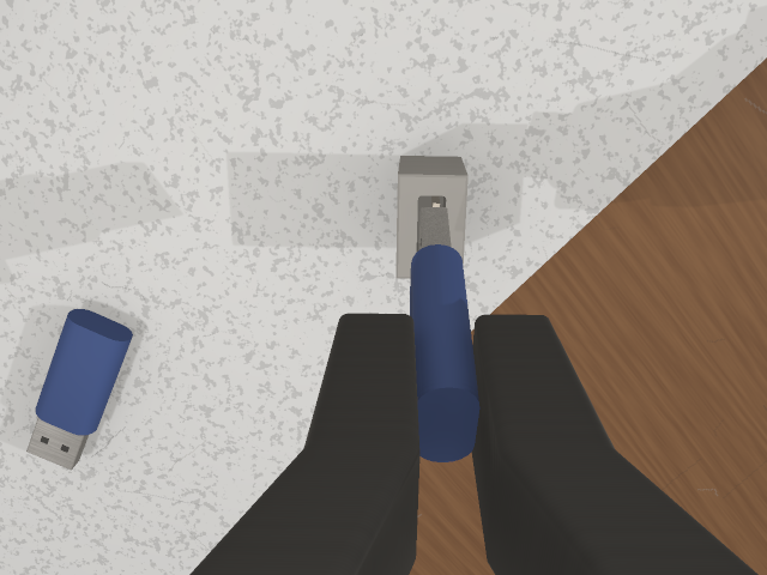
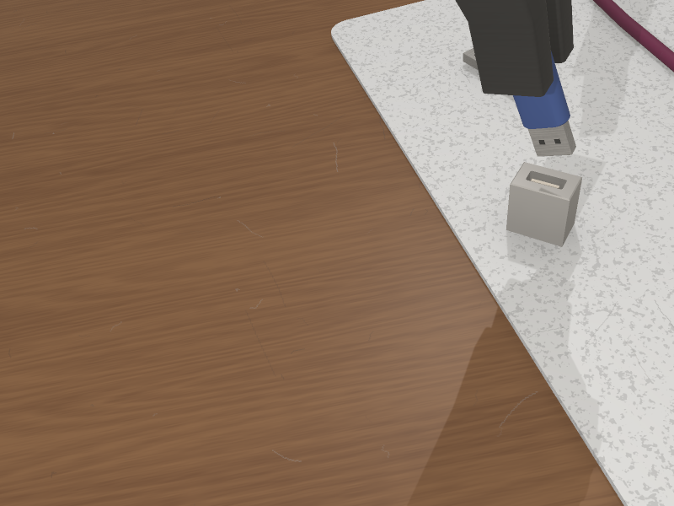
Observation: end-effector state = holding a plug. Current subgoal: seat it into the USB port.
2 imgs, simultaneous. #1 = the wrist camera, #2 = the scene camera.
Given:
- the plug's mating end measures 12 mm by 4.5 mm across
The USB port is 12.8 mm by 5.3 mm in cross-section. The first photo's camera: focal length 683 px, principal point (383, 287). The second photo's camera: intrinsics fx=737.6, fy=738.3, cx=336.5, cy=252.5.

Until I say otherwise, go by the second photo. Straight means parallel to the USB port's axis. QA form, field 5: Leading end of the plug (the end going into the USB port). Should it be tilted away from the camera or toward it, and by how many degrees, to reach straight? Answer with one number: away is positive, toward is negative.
4°
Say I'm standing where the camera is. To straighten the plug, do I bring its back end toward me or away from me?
Toward
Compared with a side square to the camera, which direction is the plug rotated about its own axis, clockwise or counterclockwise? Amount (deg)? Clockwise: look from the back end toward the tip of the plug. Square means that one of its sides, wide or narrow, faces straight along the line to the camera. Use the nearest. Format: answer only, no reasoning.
Clockwise, 29°
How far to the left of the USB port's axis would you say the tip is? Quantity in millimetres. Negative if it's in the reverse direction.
-2.1
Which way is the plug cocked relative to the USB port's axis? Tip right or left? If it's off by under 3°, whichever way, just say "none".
Right
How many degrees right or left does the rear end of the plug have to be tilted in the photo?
21° right.
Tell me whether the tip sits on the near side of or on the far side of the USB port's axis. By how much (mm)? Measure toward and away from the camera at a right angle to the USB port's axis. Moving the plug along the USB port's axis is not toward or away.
Near side, 0.5 mm
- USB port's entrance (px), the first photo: (431, 228)
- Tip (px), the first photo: (432, 235)
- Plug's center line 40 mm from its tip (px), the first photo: (445, 422)
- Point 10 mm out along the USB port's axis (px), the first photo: (432, 243)
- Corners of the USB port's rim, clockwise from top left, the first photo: (418, 195), (446, 196), (443, 261), (416, 260)
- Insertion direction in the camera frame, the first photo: [0.05, -0.34, 0.94]
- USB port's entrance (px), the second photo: (546, 179)
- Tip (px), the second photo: (556, 152)
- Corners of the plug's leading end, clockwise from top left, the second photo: (541, 148), (576, 146), (572, 155), (537, 157)
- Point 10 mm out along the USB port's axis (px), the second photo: (549, 156)
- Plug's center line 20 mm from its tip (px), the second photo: (539, 100)
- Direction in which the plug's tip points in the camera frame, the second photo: [0.42, 0.73, 0.53]
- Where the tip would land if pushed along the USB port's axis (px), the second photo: (552, 181)
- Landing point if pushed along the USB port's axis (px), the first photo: (430, 217)
